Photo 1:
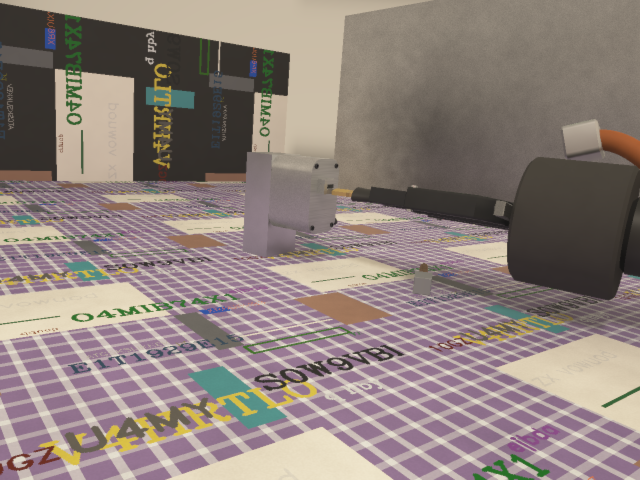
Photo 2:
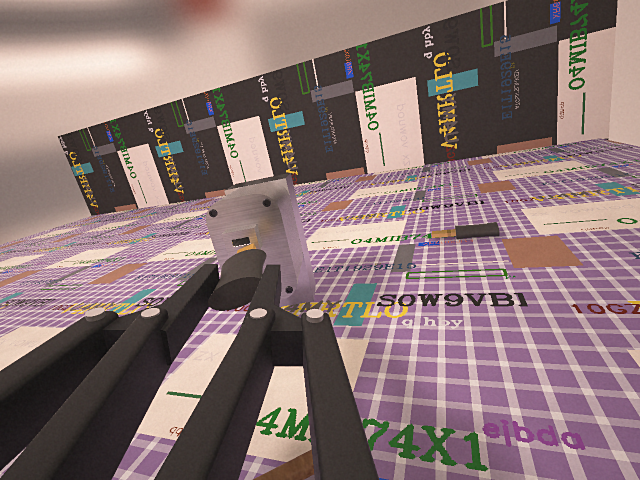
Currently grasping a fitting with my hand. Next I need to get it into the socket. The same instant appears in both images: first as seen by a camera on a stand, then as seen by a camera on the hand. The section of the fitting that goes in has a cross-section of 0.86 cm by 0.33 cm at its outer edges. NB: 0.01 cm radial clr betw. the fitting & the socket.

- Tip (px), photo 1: (333, 191)
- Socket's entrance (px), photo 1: (330, 186)
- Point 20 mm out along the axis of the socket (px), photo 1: (351, 189)
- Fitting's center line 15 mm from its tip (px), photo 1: (351, 193)
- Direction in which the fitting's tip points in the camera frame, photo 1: [-0.90, -0.15, 0.40]
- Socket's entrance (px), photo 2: (241, 241)
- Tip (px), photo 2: (247, 249)
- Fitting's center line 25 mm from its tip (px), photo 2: (242, 267)
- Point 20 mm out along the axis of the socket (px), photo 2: (229, 256)
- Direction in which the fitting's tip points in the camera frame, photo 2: [-0.13, -0.28, 0.95]
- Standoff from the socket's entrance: 1.9 mm
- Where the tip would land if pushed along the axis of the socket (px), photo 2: (248, 248)
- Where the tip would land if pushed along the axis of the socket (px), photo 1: (331, 191)
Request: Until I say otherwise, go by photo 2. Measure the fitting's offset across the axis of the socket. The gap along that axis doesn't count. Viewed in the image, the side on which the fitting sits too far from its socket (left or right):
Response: Right
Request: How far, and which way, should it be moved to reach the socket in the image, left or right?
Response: 3.4 mm left
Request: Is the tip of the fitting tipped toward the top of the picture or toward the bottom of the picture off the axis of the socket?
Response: Down
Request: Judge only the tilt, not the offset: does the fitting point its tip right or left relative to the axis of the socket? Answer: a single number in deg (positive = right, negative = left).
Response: -9.4
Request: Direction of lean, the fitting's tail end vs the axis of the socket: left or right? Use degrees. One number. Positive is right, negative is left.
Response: 9.4
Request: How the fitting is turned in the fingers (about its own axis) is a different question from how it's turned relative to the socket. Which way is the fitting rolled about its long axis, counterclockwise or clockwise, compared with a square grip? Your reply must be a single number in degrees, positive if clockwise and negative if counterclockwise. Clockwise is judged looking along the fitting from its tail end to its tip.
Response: -21.9
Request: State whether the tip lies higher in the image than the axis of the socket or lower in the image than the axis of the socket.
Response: Lower
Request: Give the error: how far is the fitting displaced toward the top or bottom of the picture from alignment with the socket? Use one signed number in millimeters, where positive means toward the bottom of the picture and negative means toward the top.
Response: +3.2 mm
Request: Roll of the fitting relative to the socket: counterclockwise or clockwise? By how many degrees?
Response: 10.5° counterclockwise
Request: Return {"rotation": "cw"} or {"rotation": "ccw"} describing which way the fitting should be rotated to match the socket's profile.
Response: {"rotation": "cw"}
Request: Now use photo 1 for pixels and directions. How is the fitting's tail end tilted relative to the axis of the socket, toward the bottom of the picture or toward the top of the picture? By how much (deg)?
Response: 1.1° up
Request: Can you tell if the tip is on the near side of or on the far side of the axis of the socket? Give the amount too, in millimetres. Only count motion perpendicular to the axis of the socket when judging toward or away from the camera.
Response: 3.1 mm to the far side
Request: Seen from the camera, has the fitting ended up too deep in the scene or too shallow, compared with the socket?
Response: Too deep
